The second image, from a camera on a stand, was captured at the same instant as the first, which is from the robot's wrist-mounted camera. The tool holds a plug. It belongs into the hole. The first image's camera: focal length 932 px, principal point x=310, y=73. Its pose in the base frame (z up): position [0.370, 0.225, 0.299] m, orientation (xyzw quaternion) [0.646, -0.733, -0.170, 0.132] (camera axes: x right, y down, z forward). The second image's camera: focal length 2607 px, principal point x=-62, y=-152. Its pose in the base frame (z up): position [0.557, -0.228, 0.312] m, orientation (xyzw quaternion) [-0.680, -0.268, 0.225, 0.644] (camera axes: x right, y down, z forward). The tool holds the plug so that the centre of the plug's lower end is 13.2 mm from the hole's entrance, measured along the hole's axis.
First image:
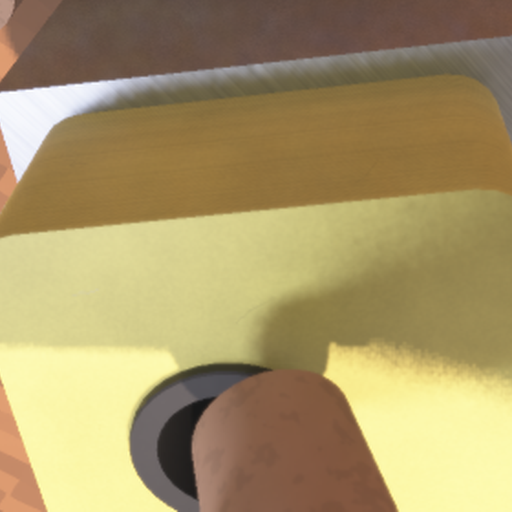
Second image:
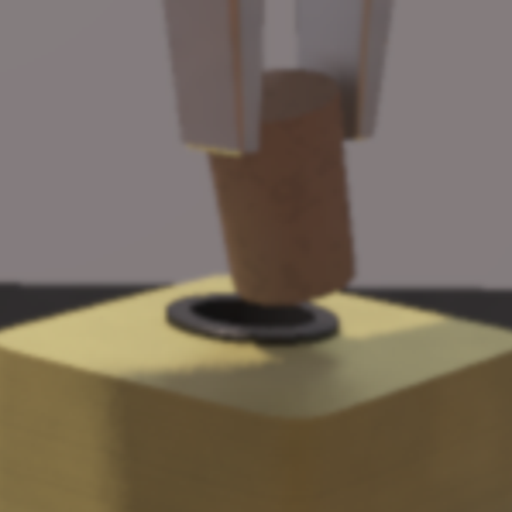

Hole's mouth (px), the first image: x=233, y=454
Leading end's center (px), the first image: x=273, y=434
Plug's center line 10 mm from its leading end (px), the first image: x=287, y=481
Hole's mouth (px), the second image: x=252, y=312
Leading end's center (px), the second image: x=294, y=276
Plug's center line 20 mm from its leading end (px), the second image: x=281, y=192
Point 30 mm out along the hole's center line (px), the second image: x=258, y=181
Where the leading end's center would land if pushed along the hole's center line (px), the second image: x=291, y=336
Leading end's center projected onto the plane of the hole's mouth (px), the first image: x=277, y=377

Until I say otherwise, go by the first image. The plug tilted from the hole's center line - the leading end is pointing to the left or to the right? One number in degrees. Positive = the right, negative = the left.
-16

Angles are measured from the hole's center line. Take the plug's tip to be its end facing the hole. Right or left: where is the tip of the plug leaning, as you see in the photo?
left

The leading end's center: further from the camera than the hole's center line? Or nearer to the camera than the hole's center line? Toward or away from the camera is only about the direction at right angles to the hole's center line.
Nearer

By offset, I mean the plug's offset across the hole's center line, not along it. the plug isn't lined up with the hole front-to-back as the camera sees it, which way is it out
forward, toward the camera

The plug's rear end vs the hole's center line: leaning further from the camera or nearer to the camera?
Nearer

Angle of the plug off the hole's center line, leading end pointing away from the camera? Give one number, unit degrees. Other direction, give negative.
2

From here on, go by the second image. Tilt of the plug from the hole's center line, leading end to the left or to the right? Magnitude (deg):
10° right

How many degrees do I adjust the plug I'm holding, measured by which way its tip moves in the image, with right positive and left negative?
-10°
